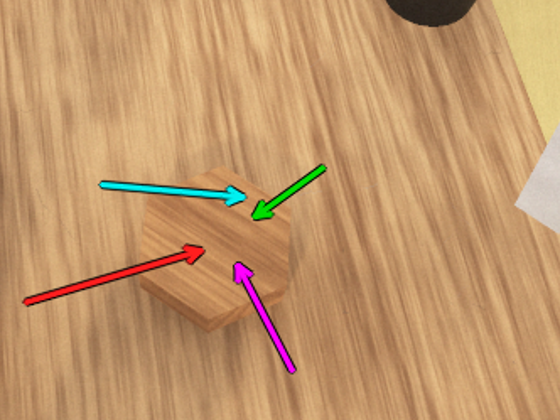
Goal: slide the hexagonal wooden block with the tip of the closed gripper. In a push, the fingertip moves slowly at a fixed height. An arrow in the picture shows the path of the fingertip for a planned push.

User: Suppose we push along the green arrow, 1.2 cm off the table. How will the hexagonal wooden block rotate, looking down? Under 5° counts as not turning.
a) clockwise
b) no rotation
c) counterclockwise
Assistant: b

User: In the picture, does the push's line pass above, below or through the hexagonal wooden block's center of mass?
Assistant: Through it

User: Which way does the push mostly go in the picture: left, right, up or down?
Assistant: left

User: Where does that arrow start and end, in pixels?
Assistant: From (322, 168) to (255, 216)
